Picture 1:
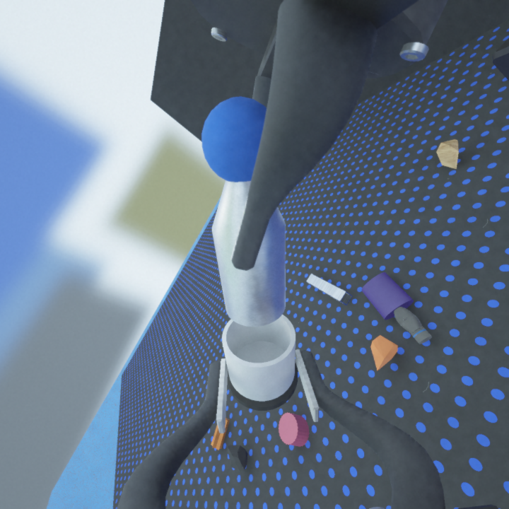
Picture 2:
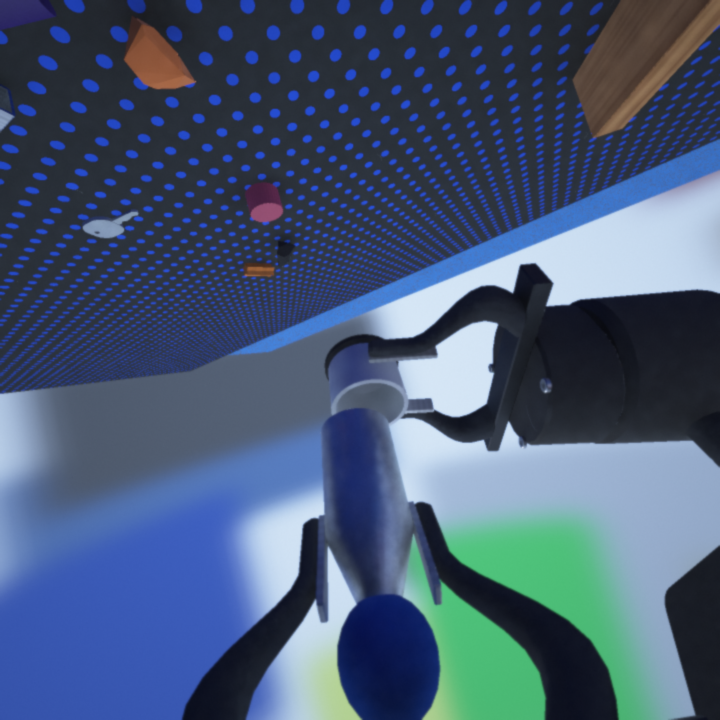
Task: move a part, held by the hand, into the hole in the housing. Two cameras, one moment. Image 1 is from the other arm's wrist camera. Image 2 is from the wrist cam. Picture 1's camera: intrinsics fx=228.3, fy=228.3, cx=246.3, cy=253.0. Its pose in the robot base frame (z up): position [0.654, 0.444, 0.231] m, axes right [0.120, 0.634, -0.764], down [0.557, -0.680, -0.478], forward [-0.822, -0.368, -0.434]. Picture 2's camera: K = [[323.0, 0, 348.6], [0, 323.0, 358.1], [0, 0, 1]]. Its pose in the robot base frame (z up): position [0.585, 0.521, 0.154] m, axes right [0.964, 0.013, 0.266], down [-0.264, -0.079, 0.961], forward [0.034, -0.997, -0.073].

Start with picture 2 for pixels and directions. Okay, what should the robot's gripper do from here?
Move the part 7.5 mm right. Then guide it straight in.
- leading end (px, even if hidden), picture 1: (255,304)
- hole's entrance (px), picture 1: (258,333)
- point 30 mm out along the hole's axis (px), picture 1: (253,277)
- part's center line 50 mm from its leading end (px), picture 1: (245,193)
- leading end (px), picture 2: (354,430)
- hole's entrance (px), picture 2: (370,407)
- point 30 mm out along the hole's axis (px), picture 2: (383,473)
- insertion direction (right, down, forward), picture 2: [-0.10, -0.64, 0.77]
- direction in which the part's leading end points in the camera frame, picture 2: [-0.10, -0.64, 0.77]
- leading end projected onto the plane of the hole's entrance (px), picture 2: (352,410)
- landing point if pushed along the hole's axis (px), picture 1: (257,320)
